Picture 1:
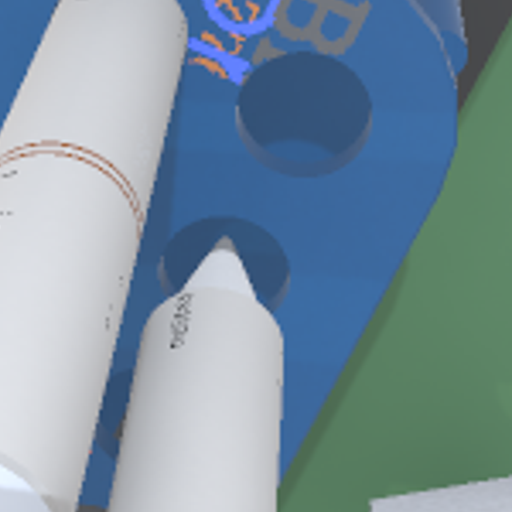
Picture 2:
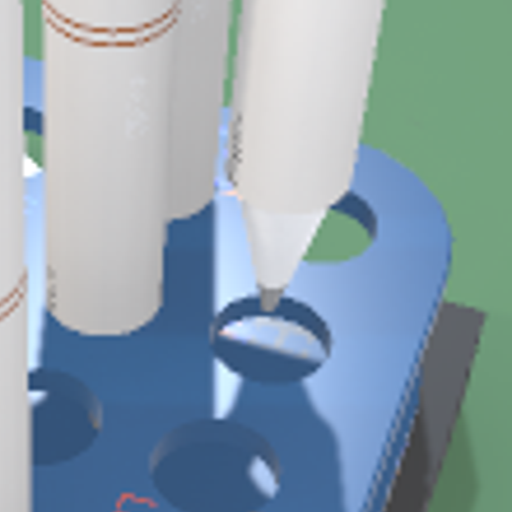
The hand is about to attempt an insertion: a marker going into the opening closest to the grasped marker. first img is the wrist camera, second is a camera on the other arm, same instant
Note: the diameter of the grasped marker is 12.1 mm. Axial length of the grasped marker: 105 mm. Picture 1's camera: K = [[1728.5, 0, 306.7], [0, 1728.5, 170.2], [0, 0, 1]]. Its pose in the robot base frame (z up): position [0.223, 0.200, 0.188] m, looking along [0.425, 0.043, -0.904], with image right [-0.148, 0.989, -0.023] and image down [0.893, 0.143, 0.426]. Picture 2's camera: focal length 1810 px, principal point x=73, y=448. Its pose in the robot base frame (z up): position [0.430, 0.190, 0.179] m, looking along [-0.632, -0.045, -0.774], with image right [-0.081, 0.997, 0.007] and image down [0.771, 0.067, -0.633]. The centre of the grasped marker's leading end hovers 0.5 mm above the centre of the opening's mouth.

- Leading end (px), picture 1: x=225, y=242
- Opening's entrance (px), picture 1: x=224, y=274
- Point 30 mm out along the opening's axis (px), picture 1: x=199, y=455
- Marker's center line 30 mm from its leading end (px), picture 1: x=203, y=422
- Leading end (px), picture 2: x=268, y=308
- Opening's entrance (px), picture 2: x=270, y=338
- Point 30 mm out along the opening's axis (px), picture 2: x=301, y=110
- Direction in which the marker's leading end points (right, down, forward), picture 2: [-0.02, 0.63, 0.78]
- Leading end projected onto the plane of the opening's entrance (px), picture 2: x=267, y=311
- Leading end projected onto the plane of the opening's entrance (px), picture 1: x=225, y=240

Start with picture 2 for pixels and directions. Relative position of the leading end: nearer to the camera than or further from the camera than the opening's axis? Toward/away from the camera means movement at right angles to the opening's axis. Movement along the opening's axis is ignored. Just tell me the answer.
Further

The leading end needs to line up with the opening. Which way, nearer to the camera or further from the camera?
Nearer

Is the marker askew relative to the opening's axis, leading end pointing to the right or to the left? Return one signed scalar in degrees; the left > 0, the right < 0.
+1
